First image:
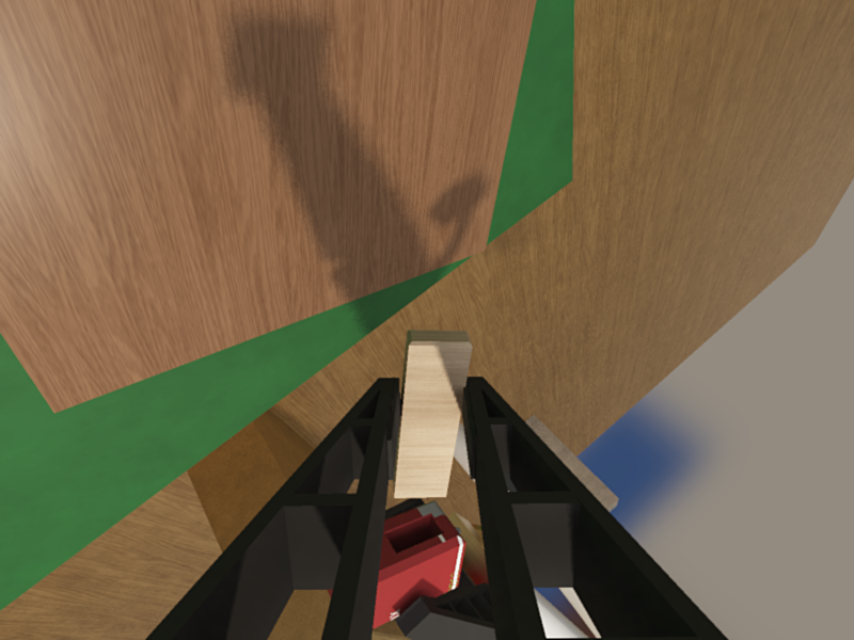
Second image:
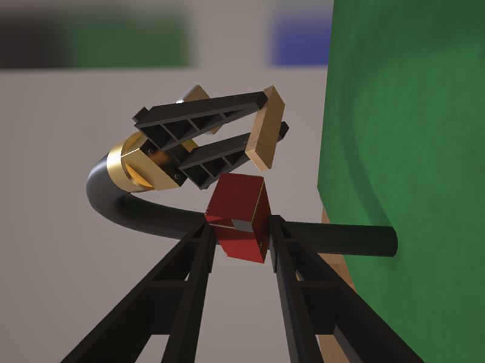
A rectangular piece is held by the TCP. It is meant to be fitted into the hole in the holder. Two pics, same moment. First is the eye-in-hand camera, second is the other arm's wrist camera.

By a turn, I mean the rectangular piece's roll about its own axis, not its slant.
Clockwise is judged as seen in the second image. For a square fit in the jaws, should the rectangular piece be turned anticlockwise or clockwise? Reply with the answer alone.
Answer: anticlockwise
